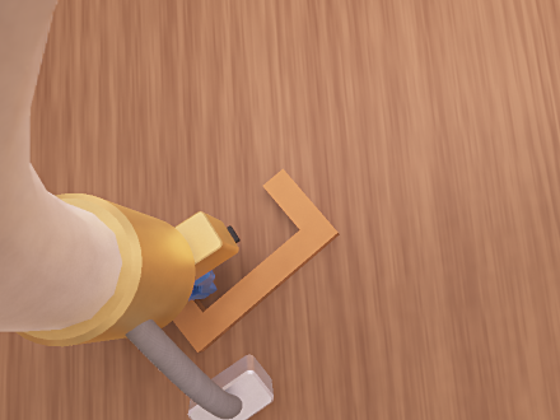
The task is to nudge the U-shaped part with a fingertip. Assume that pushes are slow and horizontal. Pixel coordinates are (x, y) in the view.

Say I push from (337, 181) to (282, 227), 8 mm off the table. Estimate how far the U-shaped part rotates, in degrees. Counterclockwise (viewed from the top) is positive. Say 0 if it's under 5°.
0
